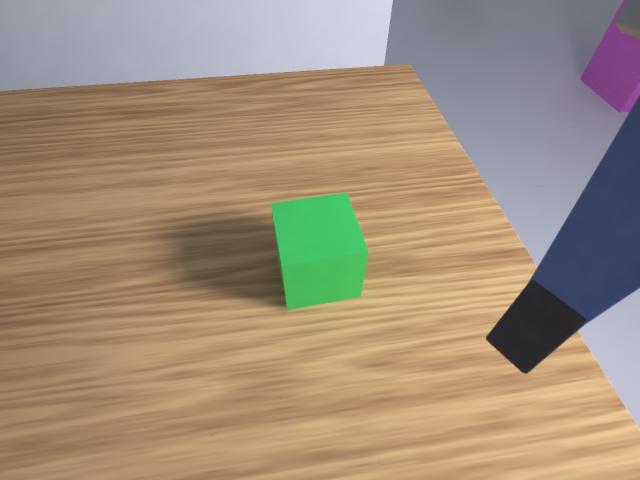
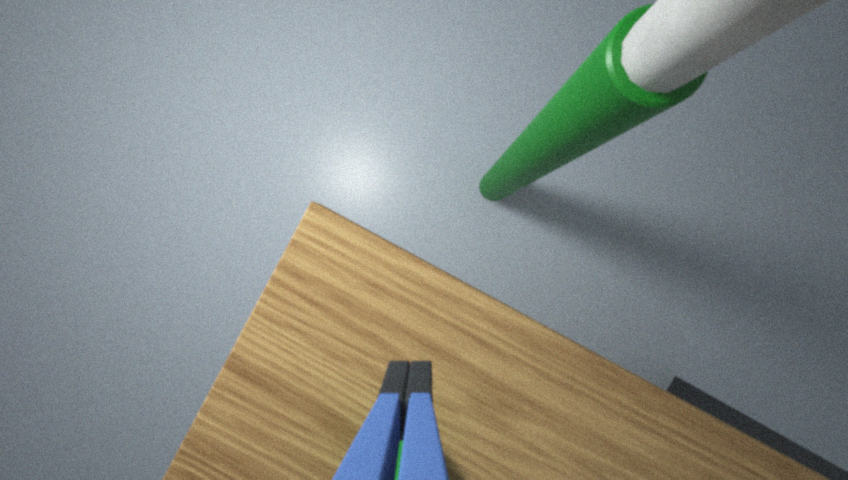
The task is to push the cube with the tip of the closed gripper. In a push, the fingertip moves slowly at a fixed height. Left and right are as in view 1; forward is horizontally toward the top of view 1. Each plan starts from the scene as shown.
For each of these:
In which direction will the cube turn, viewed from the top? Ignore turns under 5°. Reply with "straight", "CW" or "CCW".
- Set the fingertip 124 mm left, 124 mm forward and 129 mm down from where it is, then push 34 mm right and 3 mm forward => straight
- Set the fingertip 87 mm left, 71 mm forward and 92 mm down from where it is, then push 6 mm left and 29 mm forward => CW
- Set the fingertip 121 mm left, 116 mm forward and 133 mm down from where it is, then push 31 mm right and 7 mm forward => straight
